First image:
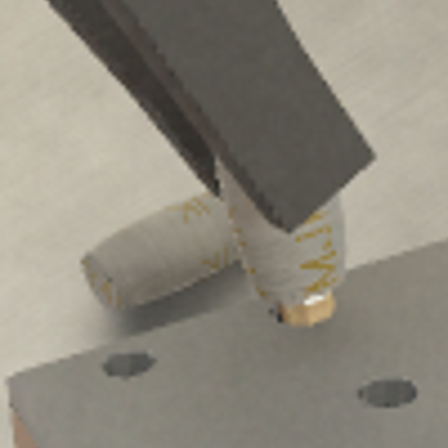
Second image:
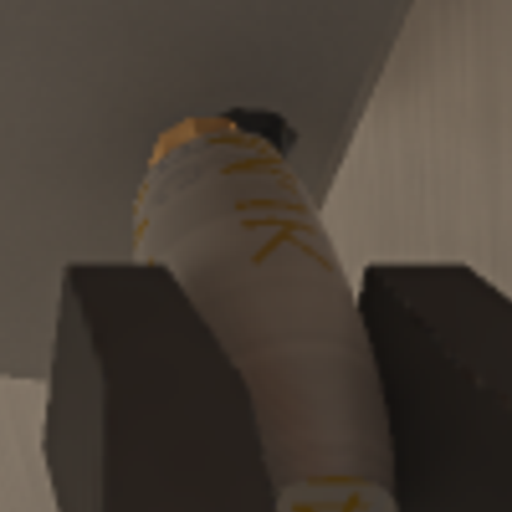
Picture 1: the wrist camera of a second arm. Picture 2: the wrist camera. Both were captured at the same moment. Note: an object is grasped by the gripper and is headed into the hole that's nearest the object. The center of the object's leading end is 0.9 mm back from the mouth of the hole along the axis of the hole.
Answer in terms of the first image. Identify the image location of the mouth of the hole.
[296, 310]
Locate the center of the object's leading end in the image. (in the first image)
[308, 315]
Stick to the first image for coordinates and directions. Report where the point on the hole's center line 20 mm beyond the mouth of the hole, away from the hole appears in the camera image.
[286, 202]
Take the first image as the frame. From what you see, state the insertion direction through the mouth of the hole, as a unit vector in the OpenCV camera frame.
[0.17, 0.86, 0.49]
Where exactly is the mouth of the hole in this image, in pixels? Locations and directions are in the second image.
[243, 144]
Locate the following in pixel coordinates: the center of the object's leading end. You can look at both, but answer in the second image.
[197, 148]
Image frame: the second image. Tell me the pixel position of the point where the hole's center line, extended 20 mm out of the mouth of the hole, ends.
[252, 312]
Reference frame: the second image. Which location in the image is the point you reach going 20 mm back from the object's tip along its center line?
[244, 310]
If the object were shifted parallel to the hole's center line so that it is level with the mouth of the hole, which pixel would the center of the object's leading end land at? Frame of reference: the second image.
[197, 141]
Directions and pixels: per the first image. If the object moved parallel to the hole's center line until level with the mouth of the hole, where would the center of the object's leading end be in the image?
[309, 319]
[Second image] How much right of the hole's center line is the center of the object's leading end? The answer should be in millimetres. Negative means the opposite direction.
-4
